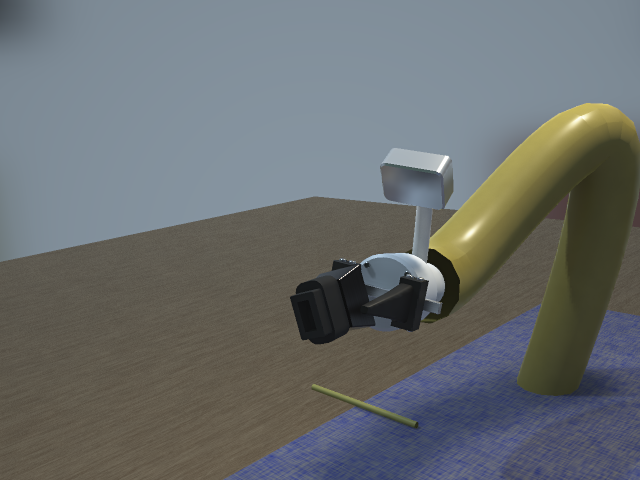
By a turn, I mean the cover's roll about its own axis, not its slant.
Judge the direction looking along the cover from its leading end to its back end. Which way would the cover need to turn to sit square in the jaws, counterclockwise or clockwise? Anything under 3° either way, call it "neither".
Clockwise
